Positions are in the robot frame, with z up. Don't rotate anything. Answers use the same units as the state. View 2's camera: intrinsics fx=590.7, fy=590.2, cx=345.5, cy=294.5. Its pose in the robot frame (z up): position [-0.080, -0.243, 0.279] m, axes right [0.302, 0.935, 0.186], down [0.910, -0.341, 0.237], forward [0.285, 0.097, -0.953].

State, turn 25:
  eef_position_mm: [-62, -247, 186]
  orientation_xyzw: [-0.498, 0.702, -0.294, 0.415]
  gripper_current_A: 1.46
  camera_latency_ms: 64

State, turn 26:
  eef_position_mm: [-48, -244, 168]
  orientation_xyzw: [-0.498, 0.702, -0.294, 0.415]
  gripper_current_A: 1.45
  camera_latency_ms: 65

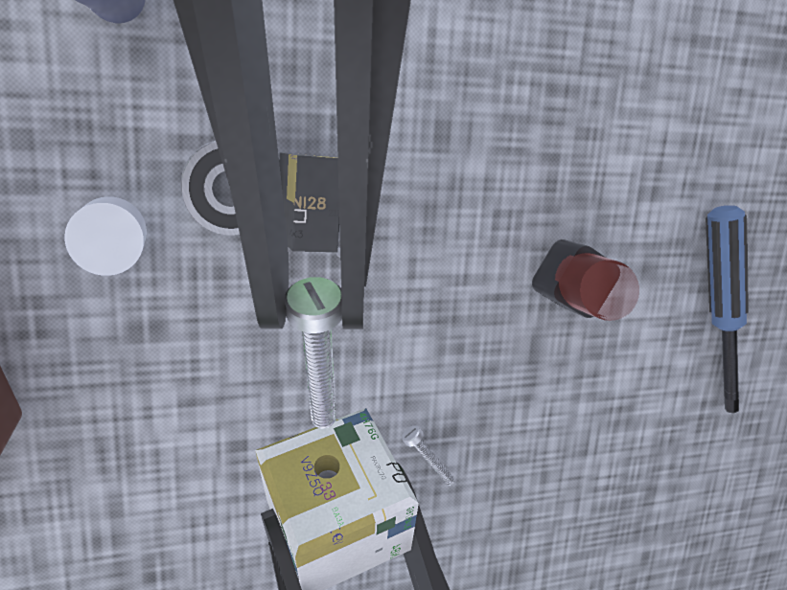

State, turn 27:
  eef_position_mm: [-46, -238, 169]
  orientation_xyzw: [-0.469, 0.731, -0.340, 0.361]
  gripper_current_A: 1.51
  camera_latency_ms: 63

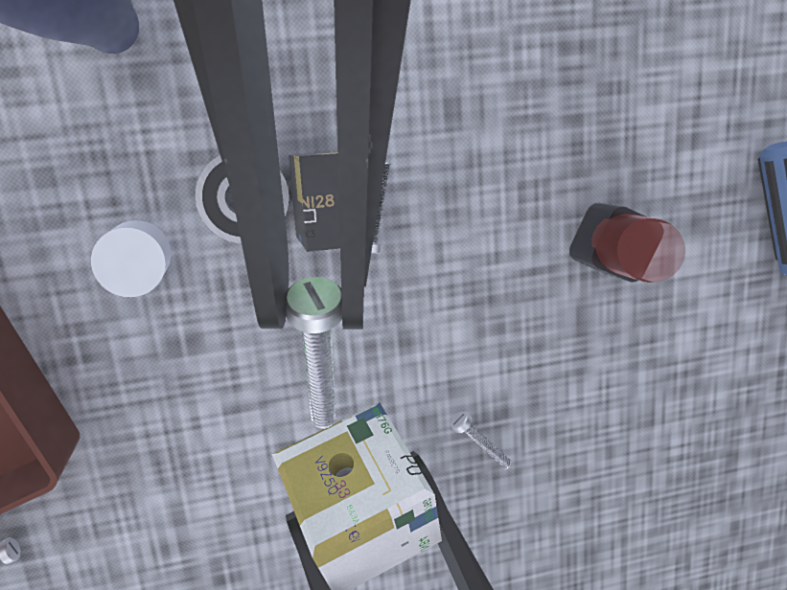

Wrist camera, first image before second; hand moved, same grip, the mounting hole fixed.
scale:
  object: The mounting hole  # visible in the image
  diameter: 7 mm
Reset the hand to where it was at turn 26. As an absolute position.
[-48, -244, 168]
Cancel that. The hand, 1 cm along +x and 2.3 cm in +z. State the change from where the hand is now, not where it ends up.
[10, 0, 23]
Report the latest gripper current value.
1.51 A
